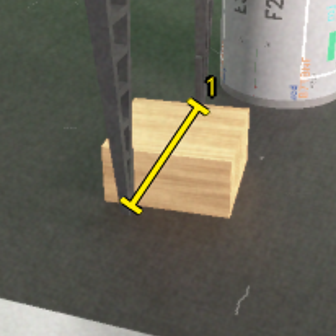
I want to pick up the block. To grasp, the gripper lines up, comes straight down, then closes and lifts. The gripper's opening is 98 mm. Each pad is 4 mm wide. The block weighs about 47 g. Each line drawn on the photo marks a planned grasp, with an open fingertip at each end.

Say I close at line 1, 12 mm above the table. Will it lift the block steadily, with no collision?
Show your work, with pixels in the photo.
Open fingertips: [131, 205] and [198, 106]
Way in: clear.
The fingers overlap it by 15 mm from their tips.
Width at the pads: 50 mm
Once gripped, the pads press on it head-on.
Weight: about 47 g
Center of mass: [178, 153], 6 mm horizontally from the middle of where it's gripped
The pads can hold that.
Answer: Yes
